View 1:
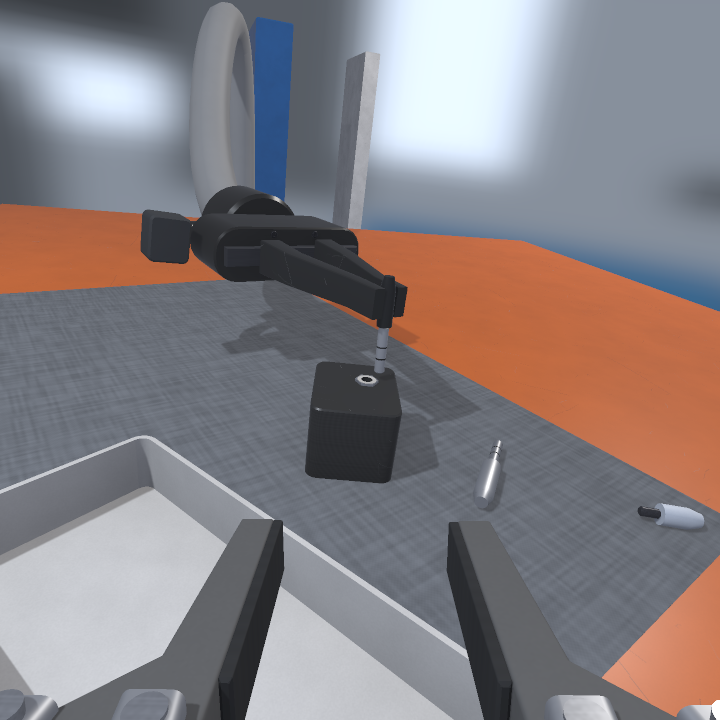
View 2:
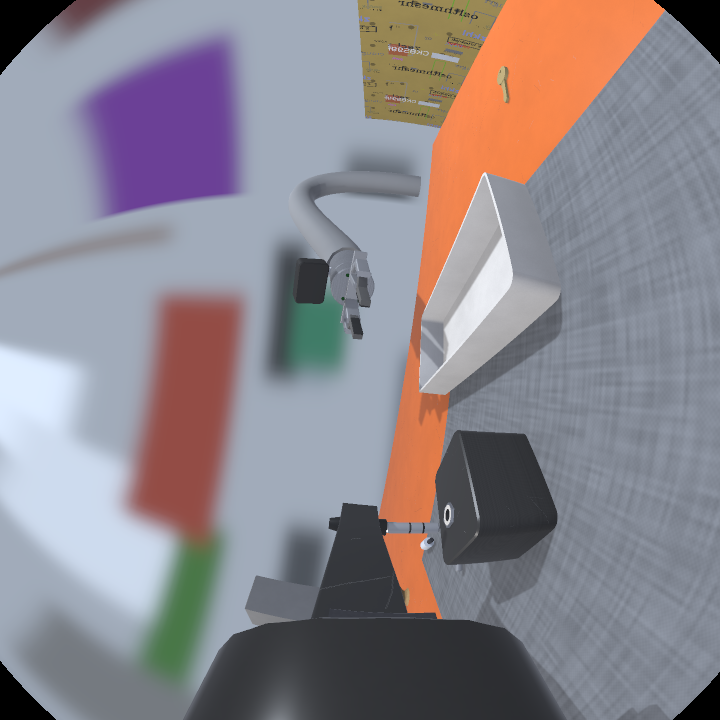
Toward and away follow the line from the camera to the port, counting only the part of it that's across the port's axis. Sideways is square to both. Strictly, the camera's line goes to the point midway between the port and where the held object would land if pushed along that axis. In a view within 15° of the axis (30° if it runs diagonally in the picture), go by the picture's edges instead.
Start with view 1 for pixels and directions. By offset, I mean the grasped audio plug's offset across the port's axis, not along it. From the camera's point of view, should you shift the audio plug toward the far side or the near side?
The near side

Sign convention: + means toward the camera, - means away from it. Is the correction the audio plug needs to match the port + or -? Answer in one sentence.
The correction is +.

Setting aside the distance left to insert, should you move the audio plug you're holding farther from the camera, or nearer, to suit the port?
Nearer

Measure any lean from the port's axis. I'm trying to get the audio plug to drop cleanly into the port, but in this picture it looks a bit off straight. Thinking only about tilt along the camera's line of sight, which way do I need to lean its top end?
Toward the camera

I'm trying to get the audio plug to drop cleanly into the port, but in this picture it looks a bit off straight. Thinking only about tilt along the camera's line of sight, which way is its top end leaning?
Away from the camera

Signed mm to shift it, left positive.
6.8 mm

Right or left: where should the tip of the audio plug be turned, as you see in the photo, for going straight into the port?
left
